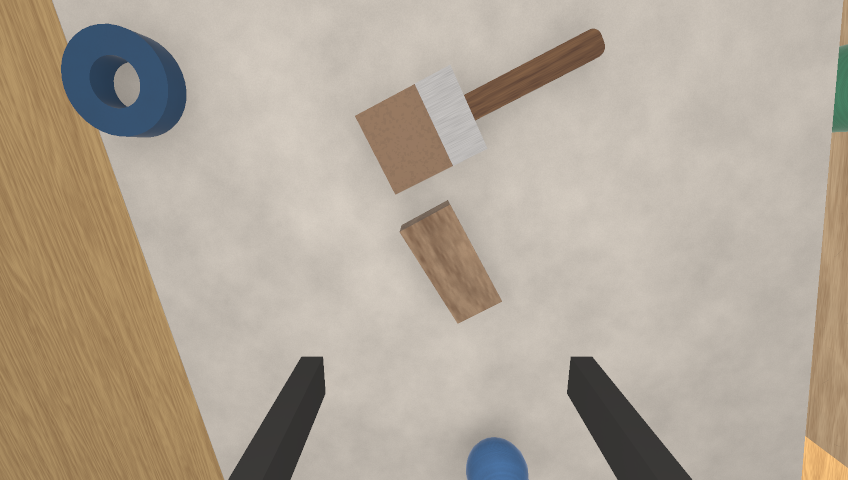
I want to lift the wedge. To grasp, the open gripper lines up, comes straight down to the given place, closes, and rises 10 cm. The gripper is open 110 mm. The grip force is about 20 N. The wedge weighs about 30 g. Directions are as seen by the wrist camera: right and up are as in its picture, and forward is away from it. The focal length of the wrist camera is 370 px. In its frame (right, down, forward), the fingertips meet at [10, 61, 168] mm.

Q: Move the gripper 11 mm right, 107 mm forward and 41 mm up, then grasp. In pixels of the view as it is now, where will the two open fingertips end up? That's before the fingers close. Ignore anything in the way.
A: [378, 266] and [526, 266]

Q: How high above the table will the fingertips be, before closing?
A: 11 mm

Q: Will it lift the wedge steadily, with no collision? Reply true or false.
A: false
